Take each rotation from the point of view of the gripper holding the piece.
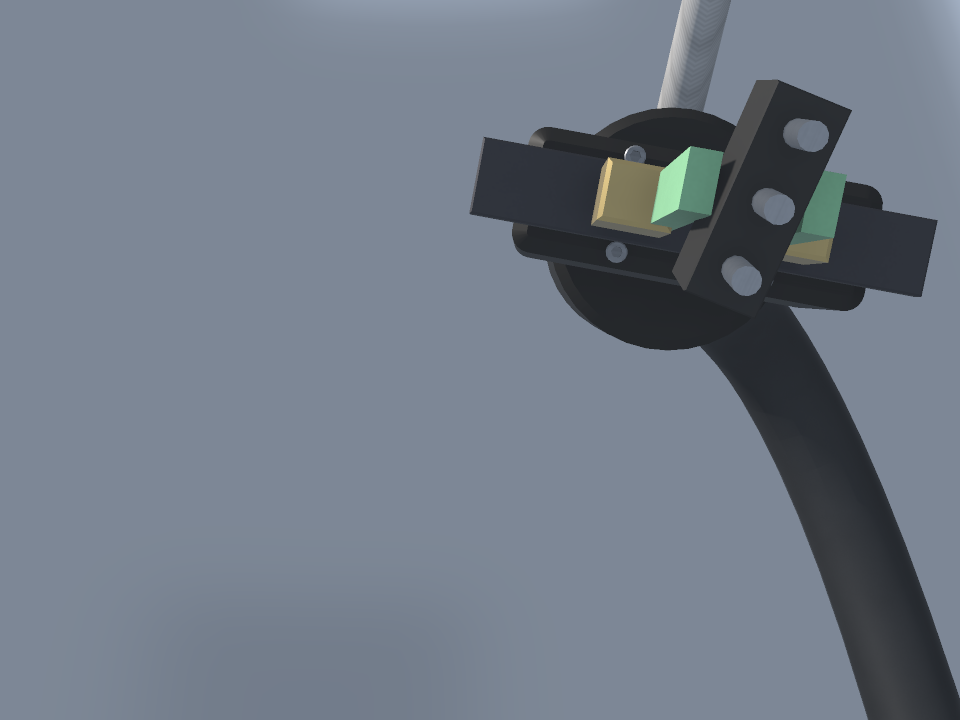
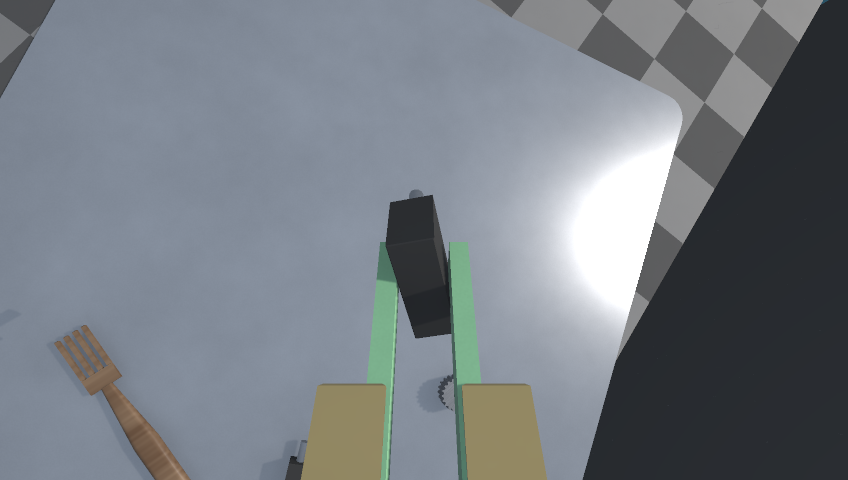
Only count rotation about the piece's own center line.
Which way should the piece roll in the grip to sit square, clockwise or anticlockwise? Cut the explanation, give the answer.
Clockwise
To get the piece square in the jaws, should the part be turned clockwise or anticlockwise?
Clockwise
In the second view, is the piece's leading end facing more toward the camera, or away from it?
Away
